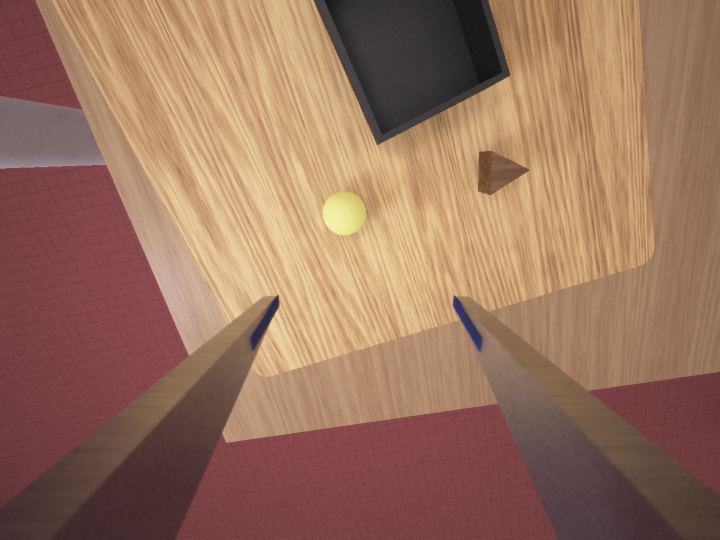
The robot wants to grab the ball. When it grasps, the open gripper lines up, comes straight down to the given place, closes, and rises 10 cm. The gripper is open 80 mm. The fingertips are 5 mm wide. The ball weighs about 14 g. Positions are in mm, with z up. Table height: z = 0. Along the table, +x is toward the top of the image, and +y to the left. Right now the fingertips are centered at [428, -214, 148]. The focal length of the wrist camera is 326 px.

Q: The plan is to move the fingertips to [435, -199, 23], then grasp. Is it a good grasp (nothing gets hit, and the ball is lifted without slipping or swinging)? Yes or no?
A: No
